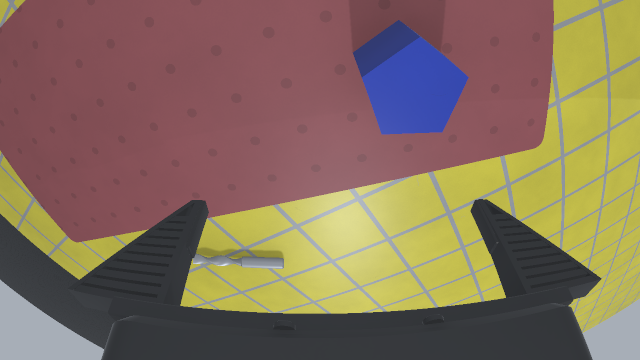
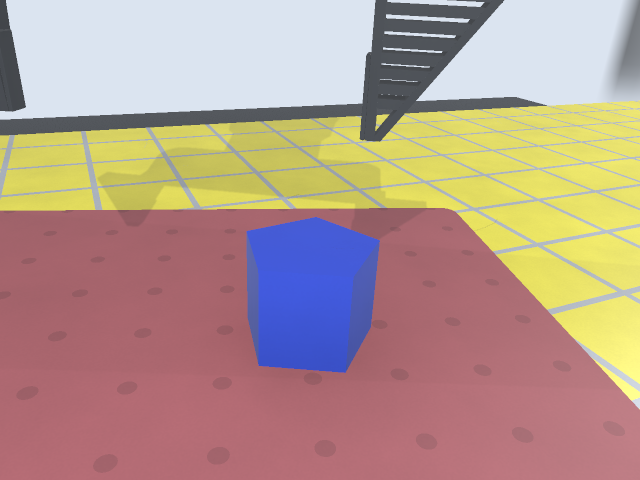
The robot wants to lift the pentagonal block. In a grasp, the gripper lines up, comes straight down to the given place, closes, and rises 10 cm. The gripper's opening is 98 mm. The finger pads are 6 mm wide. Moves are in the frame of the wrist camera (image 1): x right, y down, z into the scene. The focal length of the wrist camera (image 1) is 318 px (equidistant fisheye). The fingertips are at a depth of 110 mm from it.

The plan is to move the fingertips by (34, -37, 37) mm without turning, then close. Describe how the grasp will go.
It's held firmly, and lifts cleanly.

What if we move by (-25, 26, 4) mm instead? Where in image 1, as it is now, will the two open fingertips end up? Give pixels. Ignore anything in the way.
(158, 268) and (406, 274)

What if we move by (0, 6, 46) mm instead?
(239, 211) and (431, 210)

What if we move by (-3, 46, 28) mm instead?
(227, 299) and (433, 296)

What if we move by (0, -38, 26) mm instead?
(229, 116) and (446, 118)

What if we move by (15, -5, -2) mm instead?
(247, 193) and (507, 192)

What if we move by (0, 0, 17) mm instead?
(221, 202) and (454, 202)

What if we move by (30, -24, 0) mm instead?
(291, 138) and (533, 145)
